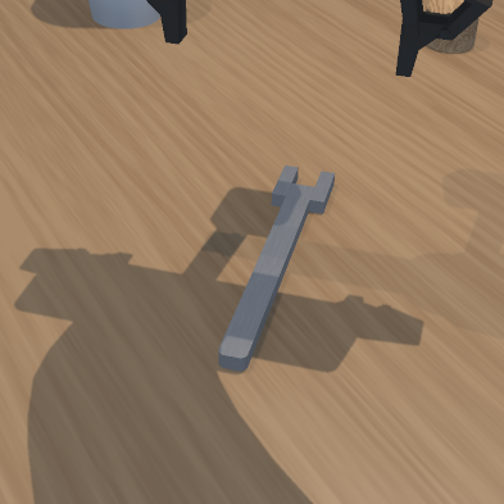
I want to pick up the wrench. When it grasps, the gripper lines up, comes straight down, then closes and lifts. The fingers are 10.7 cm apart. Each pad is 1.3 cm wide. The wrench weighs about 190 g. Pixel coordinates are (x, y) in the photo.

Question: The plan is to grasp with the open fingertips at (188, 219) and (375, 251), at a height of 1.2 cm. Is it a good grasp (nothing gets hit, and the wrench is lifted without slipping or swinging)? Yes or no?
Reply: No
